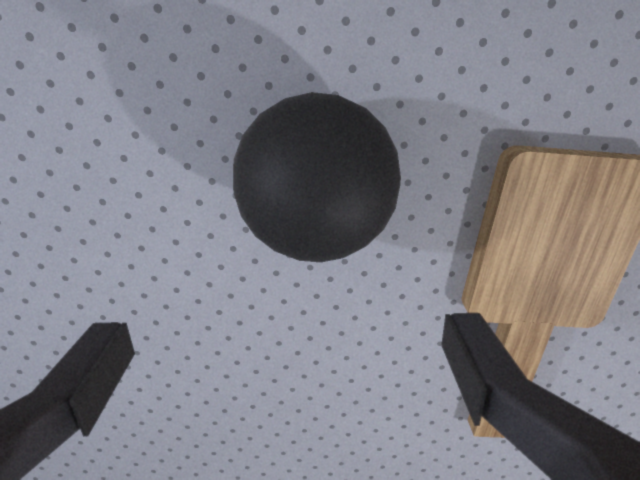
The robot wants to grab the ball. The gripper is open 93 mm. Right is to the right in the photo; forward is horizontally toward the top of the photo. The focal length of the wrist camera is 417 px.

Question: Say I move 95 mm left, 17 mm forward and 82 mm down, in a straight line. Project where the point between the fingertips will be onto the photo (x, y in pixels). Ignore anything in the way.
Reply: (89, 190)

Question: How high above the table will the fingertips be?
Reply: 35 mm

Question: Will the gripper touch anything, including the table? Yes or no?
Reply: Yes

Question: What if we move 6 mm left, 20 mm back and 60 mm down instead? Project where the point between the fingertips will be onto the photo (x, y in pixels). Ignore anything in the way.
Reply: (283, 284)

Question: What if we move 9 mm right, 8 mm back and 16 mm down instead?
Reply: (317, 323)
